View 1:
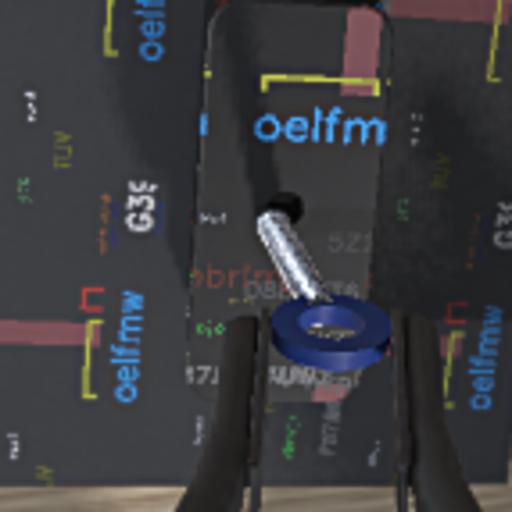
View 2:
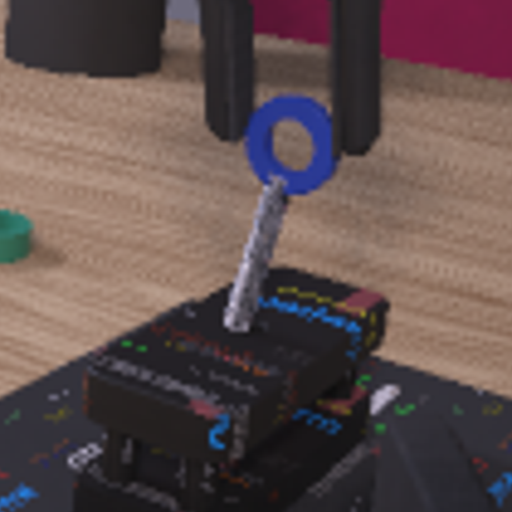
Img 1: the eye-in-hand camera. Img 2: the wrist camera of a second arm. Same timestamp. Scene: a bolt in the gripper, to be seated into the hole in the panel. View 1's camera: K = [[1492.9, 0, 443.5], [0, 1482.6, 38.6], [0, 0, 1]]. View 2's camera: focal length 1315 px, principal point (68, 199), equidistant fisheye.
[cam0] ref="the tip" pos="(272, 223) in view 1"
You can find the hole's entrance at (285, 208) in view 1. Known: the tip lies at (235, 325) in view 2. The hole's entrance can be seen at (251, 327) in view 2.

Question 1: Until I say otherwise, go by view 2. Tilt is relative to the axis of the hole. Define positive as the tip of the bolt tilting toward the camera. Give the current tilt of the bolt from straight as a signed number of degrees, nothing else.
-5.1

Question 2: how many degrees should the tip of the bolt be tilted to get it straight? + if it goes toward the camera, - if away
+5.1°

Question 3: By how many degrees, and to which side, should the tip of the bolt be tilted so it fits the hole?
9.1° to the right

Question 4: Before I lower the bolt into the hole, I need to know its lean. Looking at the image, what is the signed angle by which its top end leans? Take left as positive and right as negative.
-9.1°

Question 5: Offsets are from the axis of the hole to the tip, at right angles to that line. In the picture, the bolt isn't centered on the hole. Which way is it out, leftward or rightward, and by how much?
Leftward, 2.2 mm

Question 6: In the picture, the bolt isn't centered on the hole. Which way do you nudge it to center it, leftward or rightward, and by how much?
Rightward, 2.2 mm

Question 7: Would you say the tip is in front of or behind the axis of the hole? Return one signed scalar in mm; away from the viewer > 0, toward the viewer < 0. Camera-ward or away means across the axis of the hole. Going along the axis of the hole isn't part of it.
-1.0

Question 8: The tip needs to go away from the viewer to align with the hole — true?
Yes
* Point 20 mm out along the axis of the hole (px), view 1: (295, 279)
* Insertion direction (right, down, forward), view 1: [-0.16, -0.30, 0.94]
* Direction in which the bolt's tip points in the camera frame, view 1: [-0.33, -0.32, 0.89]
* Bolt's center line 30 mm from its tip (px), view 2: (296, 133)
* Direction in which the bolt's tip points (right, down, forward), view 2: [-0.22, 0.89, 0.40]
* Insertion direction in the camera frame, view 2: [-0.08, 0.95, 0.30]
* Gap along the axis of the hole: 0.5 mm
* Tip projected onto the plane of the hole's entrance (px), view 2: (235, 328)
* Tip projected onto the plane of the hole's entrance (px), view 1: (272, 222)

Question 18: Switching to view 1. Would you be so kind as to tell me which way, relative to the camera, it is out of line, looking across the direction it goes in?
Away from the camera

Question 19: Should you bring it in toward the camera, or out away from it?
In toward the camera
